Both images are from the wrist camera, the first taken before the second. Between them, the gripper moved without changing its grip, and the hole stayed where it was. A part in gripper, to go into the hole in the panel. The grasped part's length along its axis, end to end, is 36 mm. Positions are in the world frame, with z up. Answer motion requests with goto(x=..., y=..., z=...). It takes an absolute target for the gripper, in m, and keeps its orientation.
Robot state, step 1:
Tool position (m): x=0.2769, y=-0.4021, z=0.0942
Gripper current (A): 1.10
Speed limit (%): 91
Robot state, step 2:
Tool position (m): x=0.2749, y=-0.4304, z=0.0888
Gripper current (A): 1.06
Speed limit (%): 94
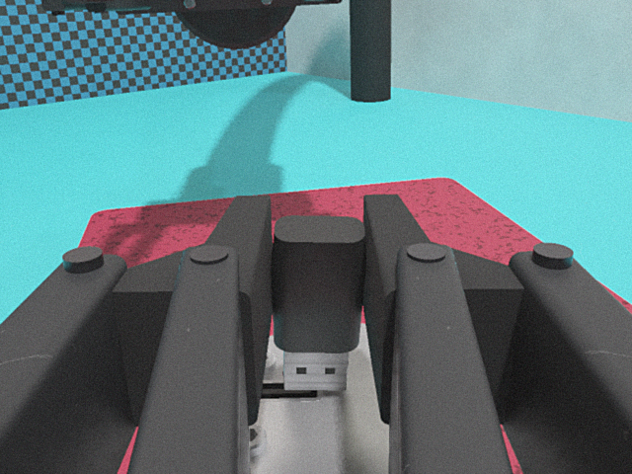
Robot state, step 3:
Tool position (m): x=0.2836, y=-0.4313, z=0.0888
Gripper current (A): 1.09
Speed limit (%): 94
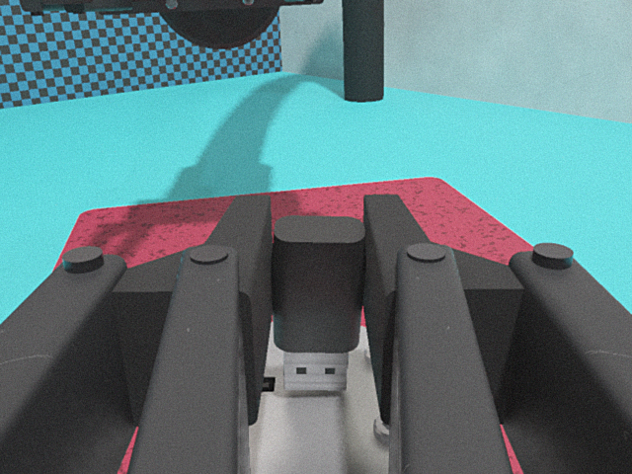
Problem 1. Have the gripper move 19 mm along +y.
goto(x=0.2836, y=-0.4123, z=0.0888)
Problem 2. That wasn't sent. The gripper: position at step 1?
x=0.2769, y=-0.4021, z=0.0942
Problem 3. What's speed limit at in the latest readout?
94%
